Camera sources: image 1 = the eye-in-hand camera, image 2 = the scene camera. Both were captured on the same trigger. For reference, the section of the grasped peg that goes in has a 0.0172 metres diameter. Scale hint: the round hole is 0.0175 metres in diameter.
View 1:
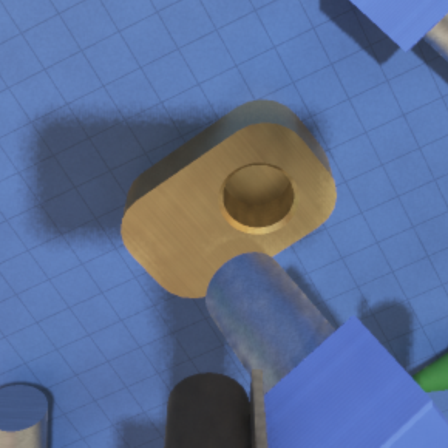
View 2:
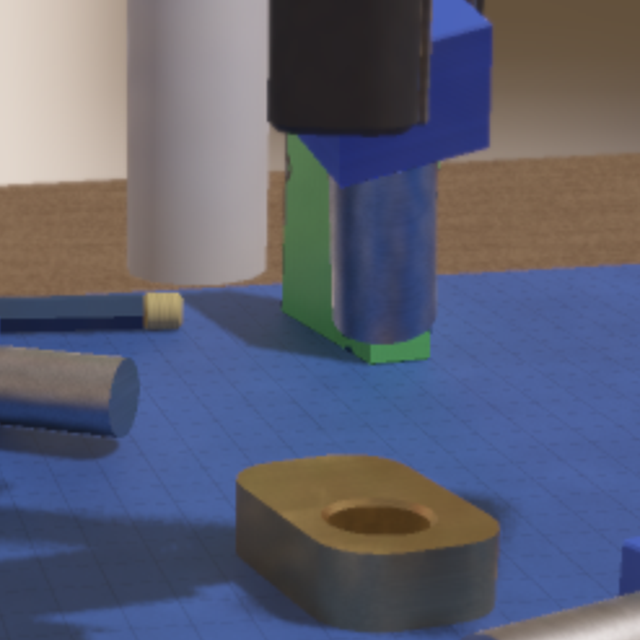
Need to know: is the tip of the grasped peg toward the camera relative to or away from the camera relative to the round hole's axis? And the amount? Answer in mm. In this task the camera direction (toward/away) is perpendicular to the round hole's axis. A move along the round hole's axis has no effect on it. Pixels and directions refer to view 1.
Away, 0.9 mm
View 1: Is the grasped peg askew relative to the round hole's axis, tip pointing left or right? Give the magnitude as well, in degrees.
Left, 22°
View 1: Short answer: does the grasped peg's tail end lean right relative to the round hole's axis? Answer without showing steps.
Yes
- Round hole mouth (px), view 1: (258, 199)
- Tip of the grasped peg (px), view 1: (244, 289)
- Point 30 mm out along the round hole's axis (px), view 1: (265, 271)
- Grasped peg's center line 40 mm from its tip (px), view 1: (344, 423)
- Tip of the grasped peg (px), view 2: (384, 314)
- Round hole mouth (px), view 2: (378, 516)
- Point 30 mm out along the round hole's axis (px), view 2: (385, 348)
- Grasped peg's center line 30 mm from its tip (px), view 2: (382, 161)
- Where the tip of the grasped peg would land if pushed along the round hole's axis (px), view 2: (376, 507)
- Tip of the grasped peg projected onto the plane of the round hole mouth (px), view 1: (240, 203)
